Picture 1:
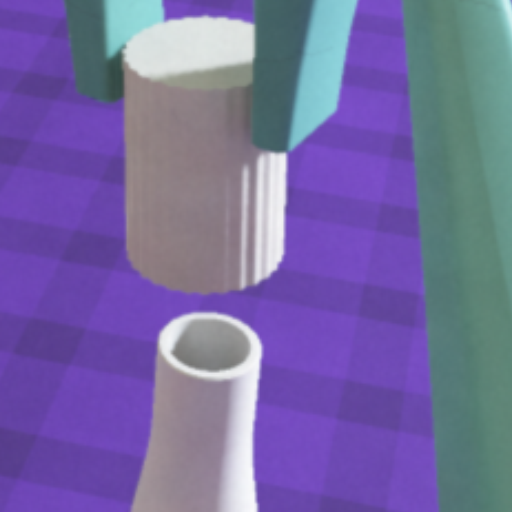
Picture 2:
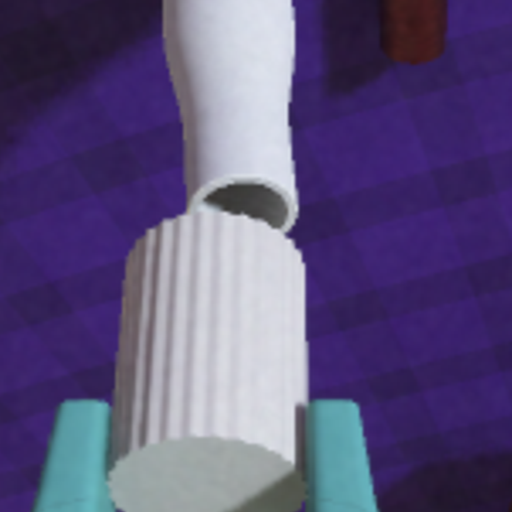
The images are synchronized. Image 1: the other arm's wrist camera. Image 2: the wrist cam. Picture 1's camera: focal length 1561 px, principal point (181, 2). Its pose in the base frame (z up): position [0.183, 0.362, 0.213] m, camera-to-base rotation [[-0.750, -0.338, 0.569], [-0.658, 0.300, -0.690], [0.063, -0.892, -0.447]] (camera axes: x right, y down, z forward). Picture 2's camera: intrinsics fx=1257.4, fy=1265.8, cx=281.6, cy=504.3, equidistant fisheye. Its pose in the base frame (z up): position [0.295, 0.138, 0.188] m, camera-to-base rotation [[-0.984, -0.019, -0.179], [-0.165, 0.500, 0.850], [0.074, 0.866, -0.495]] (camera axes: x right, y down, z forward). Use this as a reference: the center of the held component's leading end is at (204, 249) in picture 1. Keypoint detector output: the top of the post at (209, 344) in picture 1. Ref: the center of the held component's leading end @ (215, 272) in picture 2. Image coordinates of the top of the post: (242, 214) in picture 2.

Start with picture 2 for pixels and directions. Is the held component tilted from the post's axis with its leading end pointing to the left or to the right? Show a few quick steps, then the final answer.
Leading end at (215, 272)
20 mm back along its center line: (209, 431)
If it were straight, that would be at (224, 431)
The difference has a component of 15.3 px to the left
At about 10.37 px/mm, that's 15.3 / 10.37 = 1.5 mm
Its back end leans asin(1.5 / 20) = 4° that way, so its leading end points to the right
Answer: Right
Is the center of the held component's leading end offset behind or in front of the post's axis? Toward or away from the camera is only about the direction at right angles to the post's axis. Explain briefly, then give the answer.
Picture 2: leading end at (215, 272), post at (242, 214)
Picture 1: leading end at (204, 249), post at (209, 344)
Let g be the gap along the axis, d the offset away from picture 2's camera, and s the offset to the right in picture 2
s ≈ -3.3 mm
In picture 2 it looks 5.9 mm out along the axis: 0.73 g + 0.68 d + 0.01 s = 5.9
In picture 1 it looks 11.1 mm out along the axis: 0.78 g - 0.56 d - 0.29 s = 11.1
Solving: g = 10.9 mm, d = -3.0 mm
Answer: In front
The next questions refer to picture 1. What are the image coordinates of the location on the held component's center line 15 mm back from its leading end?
(205, 140)
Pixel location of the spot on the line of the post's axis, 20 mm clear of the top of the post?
(221, 207)
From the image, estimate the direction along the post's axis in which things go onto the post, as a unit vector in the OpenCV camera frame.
[-0.06, 0.89, 0.45]
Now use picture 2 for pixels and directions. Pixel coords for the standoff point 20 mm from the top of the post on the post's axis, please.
(253, 356)
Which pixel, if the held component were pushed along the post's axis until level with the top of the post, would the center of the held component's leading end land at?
(211, 197)
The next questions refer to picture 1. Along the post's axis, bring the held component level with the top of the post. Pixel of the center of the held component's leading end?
(198, 321)
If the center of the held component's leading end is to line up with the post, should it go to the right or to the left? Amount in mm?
1.6 mm right
